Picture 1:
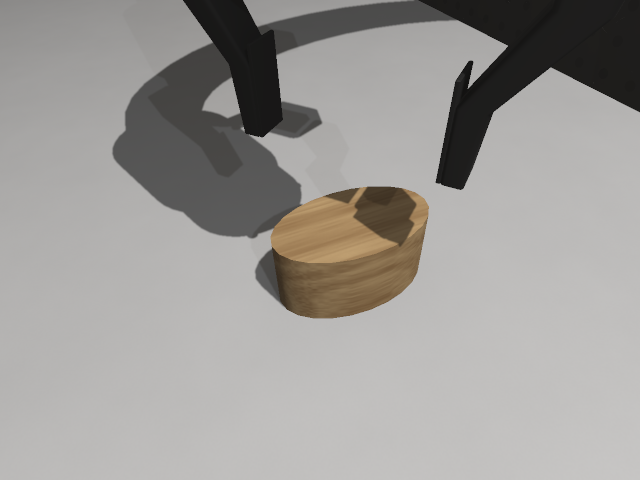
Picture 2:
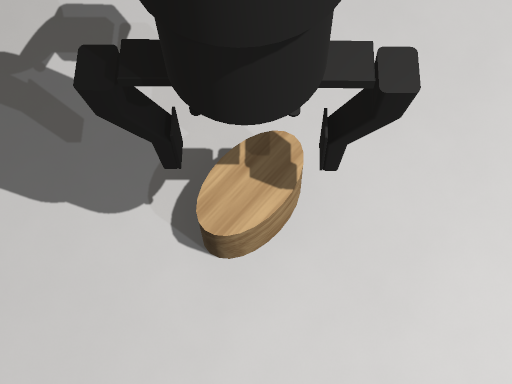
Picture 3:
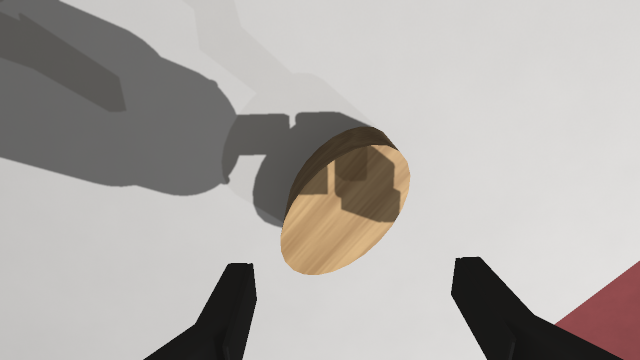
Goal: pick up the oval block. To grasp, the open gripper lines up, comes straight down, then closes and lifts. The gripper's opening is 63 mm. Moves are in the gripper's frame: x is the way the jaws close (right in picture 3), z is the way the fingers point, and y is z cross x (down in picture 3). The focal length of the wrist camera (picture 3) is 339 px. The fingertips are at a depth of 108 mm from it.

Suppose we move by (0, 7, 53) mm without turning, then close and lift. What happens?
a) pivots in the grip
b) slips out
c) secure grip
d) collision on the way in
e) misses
c
